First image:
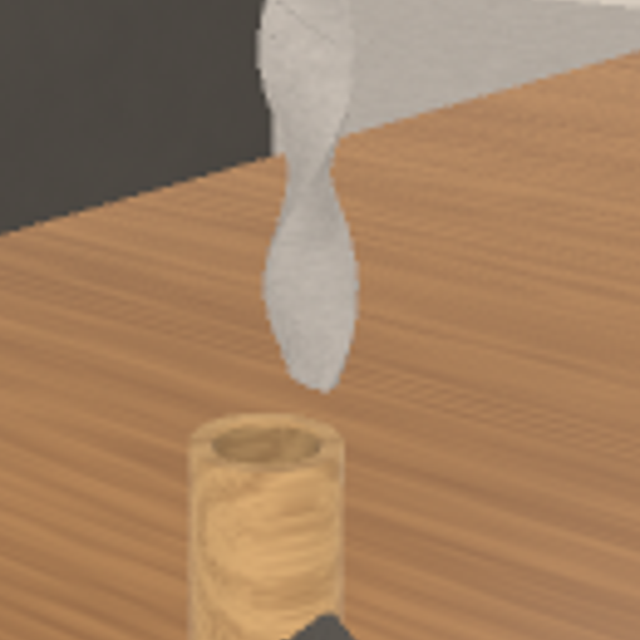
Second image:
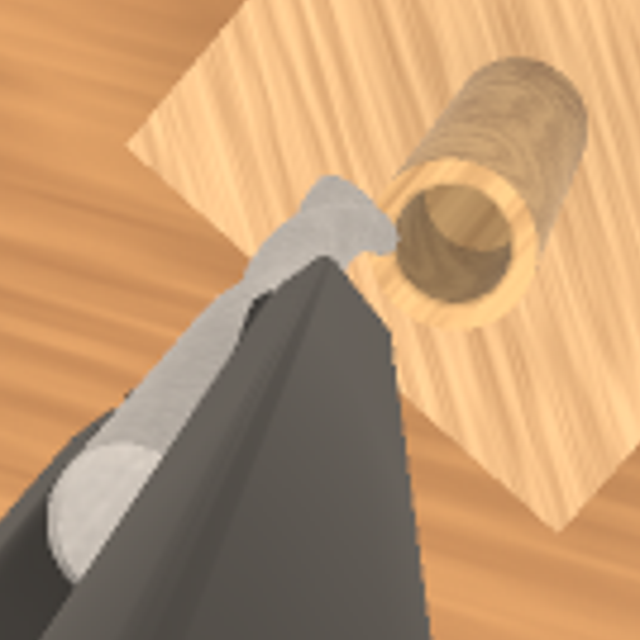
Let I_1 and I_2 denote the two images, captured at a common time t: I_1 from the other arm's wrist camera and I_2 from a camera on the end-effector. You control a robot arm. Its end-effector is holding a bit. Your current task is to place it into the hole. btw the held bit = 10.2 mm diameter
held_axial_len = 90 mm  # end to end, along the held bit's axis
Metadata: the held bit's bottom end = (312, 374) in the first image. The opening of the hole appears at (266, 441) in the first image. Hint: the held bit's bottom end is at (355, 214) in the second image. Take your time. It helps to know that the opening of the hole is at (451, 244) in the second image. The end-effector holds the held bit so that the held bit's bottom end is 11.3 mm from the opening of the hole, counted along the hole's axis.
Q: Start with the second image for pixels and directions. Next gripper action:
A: Move the bit 8.0 mm right and 5.4 mm down in the image. Then push it straight in.
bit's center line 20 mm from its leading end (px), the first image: (309, 195)
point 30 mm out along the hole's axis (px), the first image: (267, 187)
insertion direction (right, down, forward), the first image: [0.00, 0.97, 0.25]
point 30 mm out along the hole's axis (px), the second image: (405, 326)
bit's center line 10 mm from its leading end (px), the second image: (338, 237)
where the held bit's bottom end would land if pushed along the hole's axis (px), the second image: (375, 189)
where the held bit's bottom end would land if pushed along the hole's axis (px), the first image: (310, 471)
